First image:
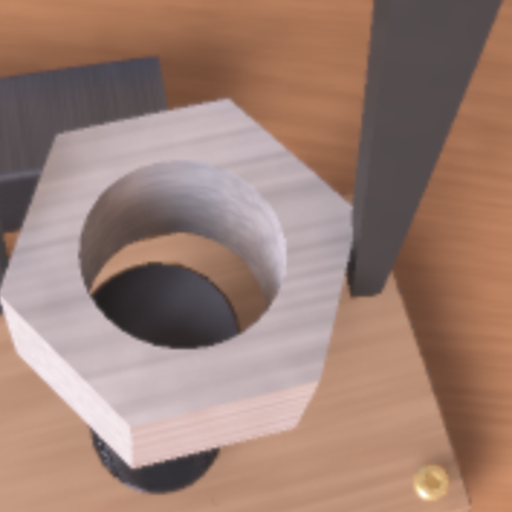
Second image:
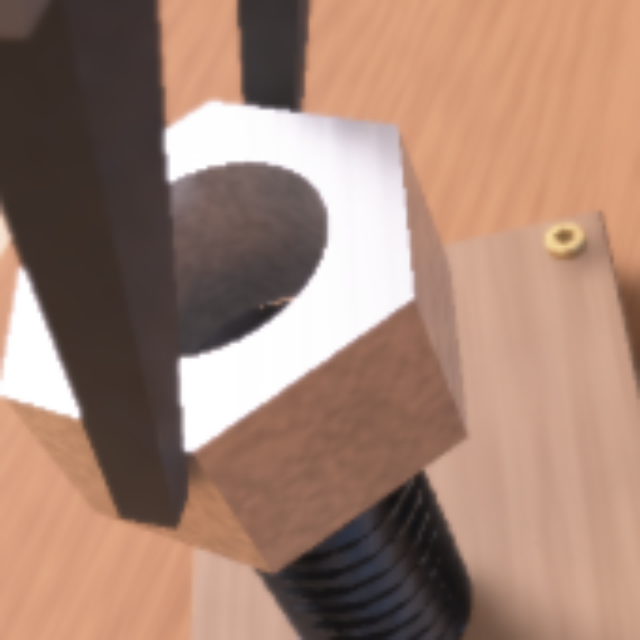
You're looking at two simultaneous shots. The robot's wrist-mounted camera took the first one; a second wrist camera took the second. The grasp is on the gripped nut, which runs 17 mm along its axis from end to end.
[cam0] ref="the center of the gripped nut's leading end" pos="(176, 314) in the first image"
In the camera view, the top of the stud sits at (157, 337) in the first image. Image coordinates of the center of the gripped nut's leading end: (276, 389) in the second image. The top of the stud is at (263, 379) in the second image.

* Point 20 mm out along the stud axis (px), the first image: (157, 265)
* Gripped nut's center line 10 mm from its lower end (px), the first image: (180, 279)
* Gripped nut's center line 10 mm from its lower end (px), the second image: (234, 314)
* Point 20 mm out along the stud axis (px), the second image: (176, 219)
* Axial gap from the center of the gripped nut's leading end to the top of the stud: 1.4 mm
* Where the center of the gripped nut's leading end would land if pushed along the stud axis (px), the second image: (281, 399)
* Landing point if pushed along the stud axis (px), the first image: (176, 319)
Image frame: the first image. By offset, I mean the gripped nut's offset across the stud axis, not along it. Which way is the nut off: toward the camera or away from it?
Away from the camera, 2.3 mm.
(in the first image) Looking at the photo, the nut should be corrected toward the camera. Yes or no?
Yes
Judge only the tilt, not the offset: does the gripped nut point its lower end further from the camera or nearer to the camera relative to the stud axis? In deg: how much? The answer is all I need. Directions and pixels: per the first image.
0 degrees
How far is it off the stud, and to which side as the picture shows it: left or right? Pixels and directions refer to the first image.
2.1 mm to the right
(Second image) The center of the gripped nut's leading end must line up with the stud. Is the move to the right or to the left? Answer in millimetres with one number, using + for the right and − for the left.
-0.6
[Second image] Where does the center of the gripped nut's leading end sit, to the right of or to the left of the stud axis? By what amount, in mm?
Right, 0.6 mm
